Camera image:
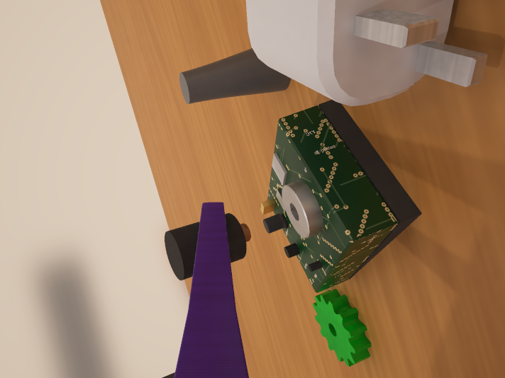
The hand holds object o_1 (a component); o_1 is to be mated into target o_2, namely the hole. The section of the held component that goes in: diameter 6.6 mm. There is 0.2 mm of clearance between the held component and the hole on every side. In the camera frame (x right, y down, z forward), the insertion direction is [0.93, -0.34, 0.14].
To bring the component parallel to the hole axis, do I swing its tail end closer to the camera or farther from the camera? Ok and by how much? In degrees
farther, 17 deg

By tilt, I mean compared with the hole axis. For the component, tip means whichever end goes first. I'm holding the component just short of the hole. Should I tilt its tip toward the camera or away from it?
Toward the camera.

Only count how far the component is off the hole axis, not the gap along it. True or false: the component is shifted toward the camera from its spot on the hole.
True

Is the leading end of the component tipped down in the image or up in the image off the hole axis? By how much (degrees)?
down, 3 deg

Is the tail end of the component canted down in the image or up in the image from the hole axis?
up

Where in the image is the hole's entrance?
[294, 212]

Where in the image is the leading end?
[246, 232]

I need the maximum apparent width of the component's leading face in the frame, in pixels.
19 px

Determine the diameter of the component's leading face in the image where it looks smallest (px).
8 px

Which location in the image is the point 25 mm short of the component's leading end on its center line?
[181, 253]

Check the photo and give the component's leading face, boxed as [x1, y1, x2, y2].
[241, 223, 251, 240]

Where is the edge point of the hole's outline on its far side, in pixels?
[291, 213]

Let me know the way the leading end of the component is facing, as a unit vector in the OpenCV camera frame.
[0.89, -0.22, 0.40]

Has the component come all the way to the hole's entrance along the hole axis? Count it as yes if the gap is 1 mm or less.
no

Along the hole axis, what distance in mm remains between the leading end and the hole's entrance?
20.2 mm

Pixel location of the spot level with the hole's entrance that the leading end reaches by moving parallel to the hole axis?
[297, 211]

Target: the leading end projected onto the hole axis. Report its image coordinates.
[244, 231]

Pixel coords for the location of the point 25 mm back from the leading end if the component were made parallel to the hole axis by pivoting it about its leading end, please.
[179, 257]
